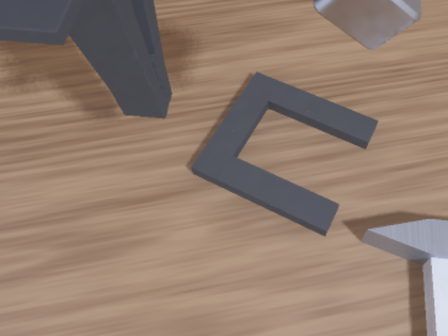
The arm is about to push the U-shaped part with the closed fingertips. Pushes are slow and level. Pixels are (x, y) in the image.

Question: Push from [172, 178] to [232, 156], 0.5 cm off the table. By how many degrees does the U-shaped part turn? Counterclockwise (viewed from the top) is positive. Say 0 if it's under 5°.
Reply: 0
